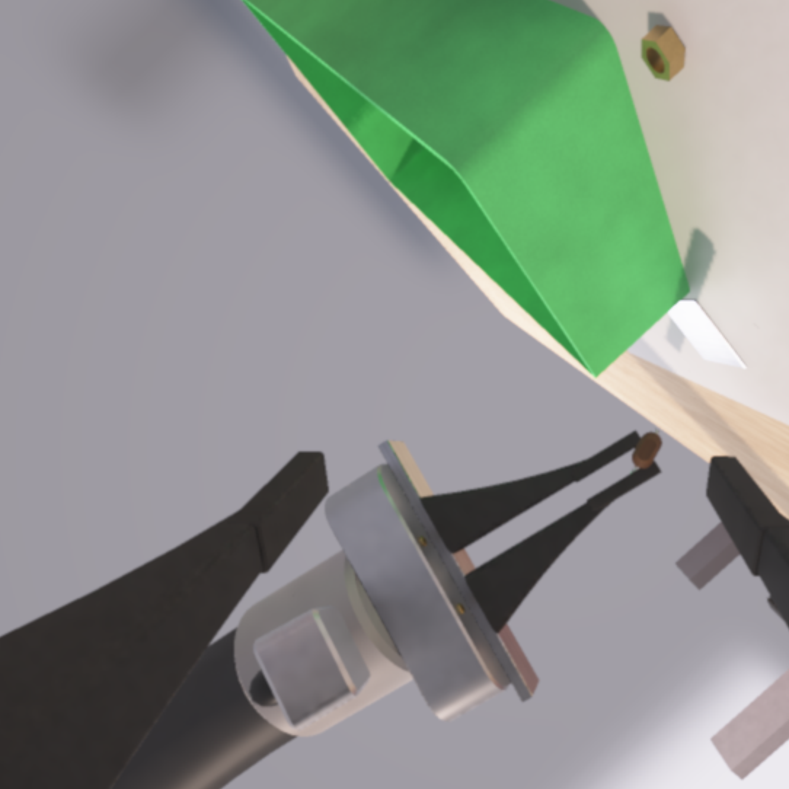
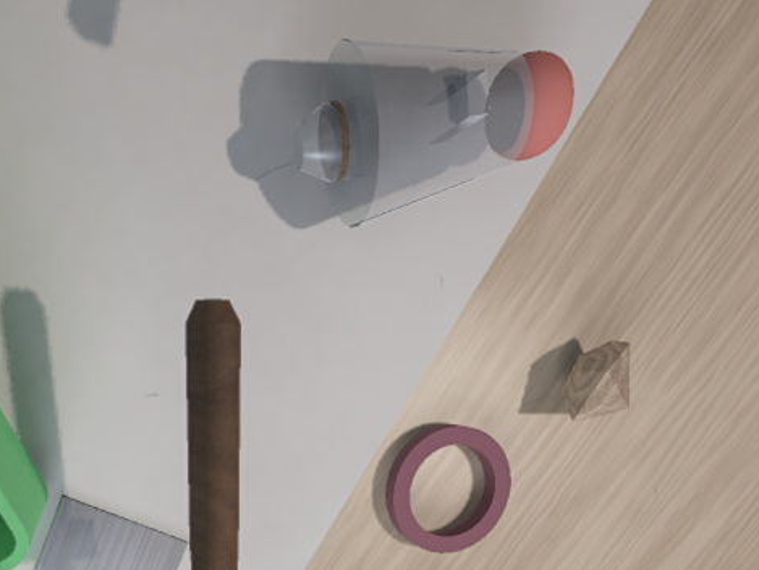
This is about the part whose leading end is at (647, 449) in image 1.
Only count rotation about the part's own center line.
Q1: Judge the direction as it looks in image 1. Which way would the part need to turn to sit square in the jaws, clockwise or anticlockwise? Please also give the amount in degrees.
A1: clockwise, 29.3°
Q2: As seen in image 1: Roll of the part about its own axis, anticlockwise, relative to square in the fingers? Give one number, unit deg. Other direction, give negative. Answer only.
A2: 29.3
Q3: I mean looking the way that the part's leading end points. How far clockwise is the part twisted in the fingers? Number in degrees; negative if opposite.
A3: 29.3
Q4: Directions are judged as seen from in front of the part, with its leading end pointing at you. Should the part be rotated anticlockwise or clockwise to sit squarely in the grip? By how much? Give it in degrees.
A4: clockwise, 29.3°
